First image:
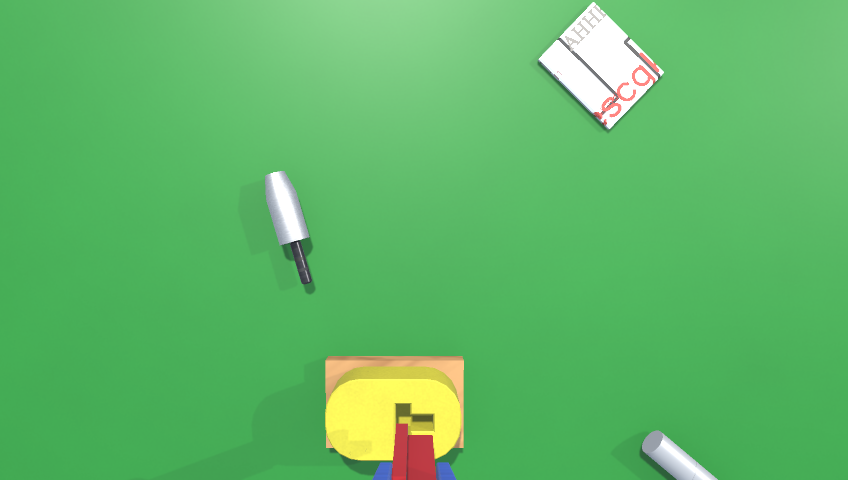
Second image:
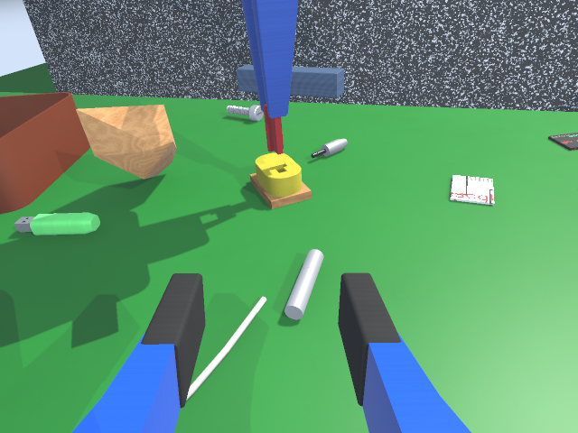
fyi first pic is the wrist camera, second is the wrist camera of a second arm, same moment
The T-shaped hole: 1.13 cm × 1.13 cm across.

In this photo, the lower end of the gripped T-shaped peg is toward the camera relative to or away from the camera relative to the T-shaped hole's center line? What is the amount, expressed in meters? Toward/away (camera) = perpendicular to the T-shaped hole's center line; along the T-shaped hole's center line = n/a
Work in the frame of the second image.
Toward, 0.0001 m
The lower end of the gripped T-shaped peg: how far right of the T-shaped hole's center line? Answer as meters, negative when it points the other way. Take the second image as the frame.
-0.0003
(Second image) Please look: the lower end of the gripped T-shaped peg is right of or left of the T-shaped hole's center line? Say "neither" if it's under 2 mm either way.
neither
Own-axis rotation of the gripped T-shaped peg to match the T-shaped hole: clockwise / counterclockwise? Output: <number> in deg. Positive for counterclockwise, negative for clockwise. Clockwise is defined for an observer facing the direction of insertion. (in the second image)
0.0
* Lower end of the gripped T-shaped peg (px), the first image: [414, 441]
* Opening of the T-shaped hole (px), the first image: [414, 423]
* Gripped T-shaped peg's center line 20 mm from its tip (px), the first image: [414, 476]
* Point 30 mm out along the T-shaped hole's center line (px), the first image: [414, 470]
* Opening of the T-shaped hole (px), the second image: [279, 168]
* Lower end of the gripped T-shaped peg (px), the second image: [277, 151]
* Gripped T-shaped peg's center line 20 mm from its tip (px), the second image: [274, 121]
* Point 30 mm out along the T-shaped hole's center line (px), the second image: [275, 125]
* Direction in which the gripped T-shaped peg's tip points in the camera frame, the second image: [0.08, 0.84, 0.53]
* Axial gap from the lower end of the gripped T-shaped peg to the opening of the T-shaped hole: 0.0124 m
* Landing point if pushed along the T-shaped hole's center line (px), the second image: [279, 168]
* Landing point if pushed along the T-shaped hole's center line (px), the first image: [414, 424]
